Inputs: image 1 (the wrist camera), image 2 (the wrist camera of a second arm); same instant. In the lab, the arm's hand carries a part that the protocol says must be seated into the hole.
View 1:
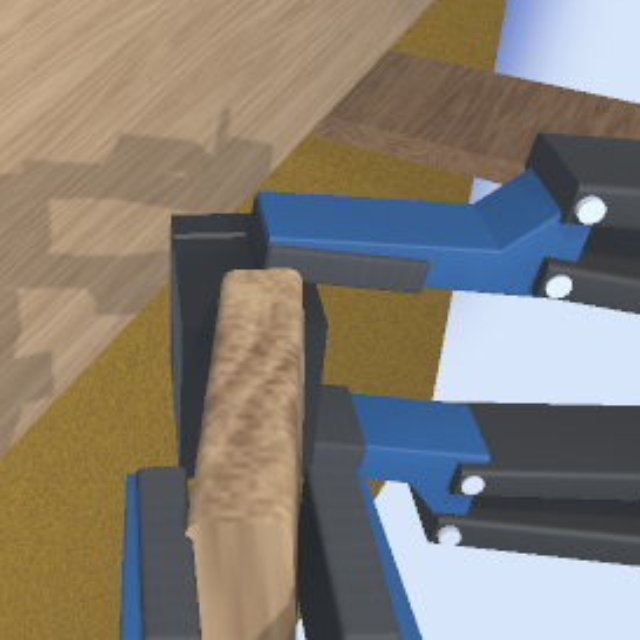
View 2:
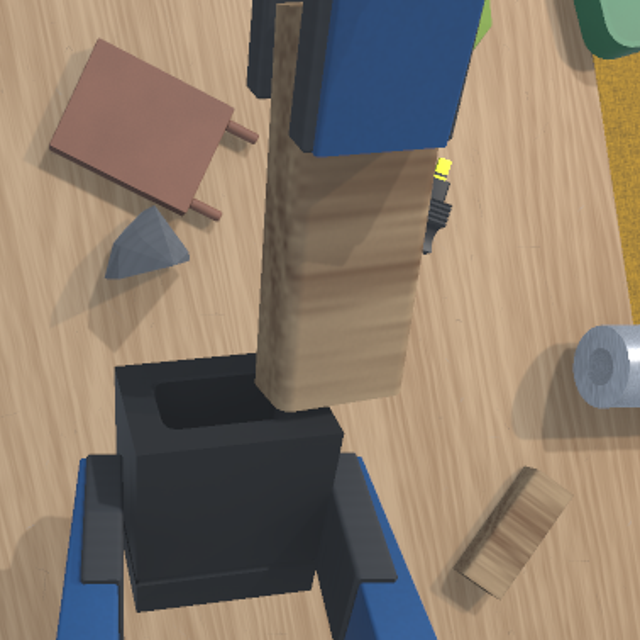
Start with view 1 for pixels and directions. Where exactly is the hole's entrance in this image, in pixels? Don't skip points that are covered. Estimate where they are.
(249, 406)
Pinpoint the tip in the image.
(264, 327)
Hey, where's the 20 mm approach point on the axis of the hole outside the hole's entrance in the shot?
(262, 481)
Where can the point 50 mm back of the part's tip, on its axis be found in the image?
(246, 537)
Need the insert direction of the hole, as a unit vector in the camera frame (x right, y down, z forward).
[0.01, -0.60, 0.80]
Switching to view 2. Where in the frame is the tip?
(326, 386)
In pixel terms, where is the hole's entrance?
(222, 397)
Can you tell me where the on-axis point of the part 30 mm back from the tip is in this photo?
(344, 213)
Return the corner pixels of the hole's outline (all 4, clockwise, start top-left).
(150, 381), (275, 369), (299, 414), (164, 429)
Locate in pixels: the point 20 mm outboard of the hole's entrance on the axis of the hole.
(231, 296)
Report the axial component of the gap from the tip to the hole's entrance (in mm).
1 mm
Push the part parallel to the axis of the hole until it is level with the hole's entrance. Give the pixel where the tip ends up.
(325, 392)
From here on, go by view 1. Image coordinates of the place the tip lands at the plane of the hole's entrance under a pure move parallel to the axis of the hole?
(263, 322)
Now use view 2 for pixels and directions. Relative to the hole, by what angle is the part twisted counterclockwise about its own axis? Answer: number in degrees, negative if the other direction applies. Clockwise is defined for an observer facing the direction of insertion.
5.7
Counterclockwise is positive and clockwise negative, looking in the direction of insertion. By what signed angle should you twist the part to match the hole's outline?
-5.7°
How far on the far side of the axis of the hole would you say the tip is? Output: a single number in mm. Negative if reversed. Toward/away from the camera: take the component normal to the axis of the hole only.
5
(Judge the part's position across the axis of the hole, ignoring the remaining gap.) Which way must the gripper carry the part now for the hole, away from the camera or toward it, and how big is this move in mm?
Toward the camera, 5 mm.
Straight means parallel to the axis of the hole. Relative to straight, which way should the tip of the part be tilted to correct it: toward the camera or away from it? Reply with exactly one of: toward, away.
away
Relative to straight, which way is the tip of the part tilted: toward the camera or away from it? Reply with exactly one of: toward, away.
toward
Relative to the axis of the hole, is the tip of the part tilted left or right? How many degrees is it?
Right, 3.1 deg
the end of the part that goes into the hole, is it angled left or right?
right
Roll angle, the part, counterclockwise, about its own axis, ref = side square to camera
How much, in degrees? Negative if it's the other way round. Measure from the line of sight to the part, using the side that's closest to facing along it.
29.2
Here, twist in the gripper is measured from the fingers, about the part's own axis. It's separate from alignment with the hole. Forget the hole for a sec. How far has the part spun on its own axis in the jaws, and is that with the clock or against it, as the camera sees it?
6.2 degrees against the clock
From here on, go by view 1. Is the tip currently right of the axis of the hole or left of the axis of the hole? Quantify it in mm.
Right, 5 mm
